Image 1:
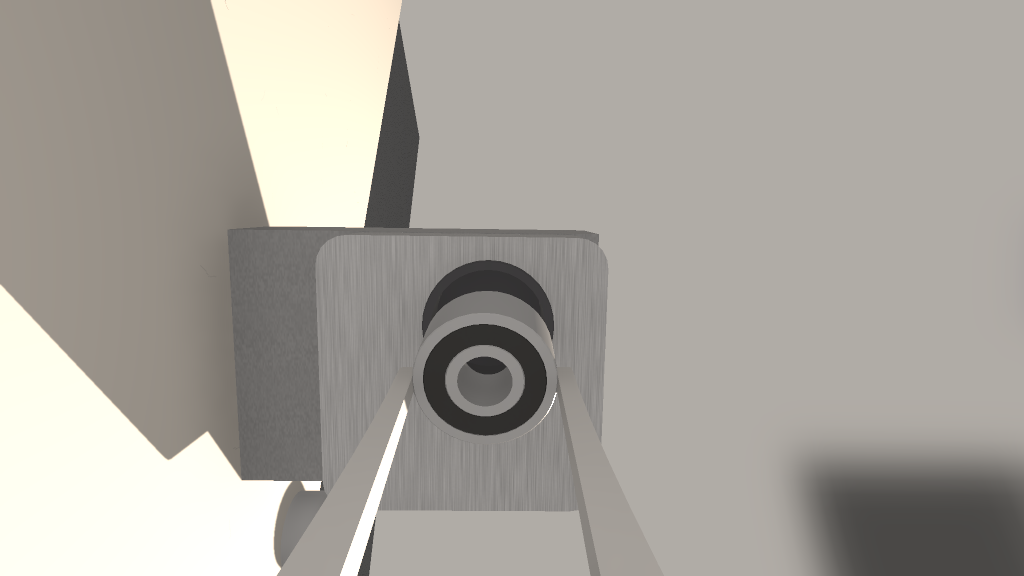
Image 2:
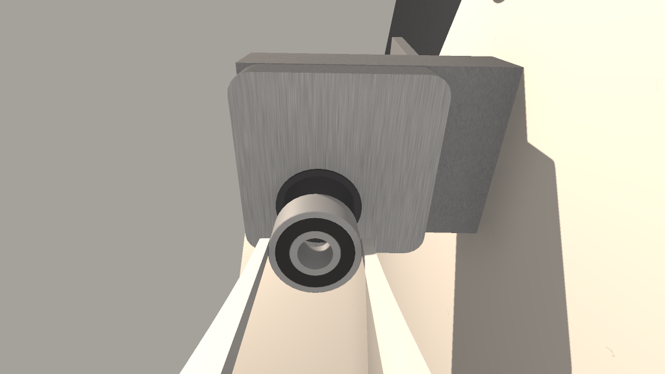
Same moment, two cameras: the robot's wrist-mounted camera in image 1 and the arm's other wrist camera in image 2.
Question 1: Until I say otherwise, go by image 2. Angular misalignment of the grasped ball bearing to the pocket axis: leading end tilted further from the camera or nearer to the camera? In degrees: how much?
Further, 9 deg
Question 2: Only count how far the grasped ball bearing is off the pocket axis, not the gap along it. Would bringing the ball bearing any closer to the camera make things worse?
Yes
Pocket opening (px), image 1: [488, 326]
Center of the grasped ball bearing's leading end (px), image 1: [487, 352]
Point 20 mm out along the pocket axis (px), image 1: [486, 342]
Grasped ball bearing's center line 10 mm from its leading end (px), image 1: [486, 368]
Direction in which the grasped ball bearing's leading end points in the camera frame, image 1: [0.01, -0.28, 0.96]
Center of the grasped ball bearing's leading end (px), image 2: [316, 232]
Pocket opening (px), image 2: [318, 209]
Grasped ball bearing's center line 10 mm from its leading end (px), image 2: [315, 244]
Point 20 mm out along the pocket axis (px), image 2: [317, 234]
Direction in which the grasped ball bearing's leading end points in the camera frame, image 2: [-0.01, -0.33, 0.94]
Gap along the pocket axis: 22.0 mm
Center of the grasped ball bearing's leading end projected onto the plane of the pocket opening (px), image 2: [317, 205]
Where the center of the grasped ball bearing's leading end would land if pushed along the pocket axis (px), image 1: [489, 333]
